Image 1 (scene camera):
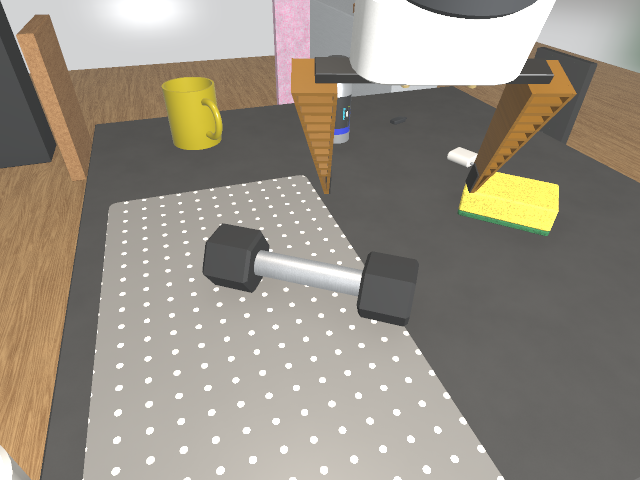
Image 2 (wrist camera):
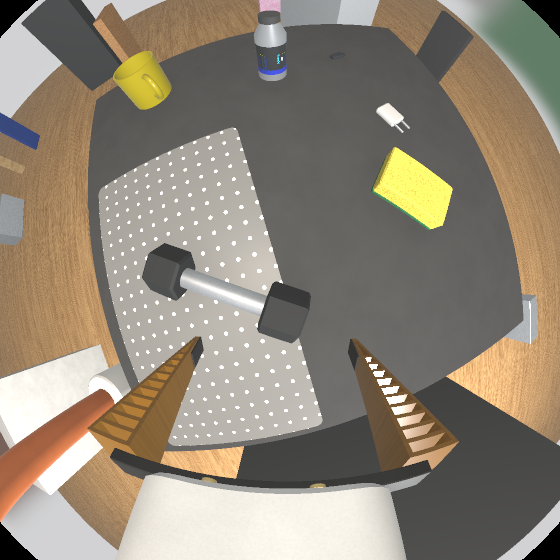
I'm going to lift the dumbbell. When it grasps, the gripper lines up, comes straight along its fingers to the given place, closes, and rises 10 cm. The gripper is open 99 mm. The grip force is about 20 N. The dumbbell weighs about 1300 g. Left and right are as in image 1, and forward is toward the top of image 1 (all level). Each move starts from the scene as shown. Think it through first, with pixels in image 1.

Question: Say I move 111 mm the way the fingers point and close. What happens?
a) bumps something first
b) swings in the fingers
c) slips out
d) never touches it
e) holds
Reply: Open fingertips: (324, 264) and (428, 263)
Their height above the table: 29 mm
Way in: a finger hits the dumbbell at (320, 263).
Answer: a

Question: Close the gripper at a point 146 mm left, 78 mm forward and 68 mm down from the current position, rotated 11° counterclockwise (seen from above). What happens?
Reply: Open fingertips: (171, 211) and (276, 199)
Their height above the table: 66 mm
Way in: clear.
Between the pads: nothing. They close 32 mm to the side of it.
Answer: The fingers miss it, and close on air.
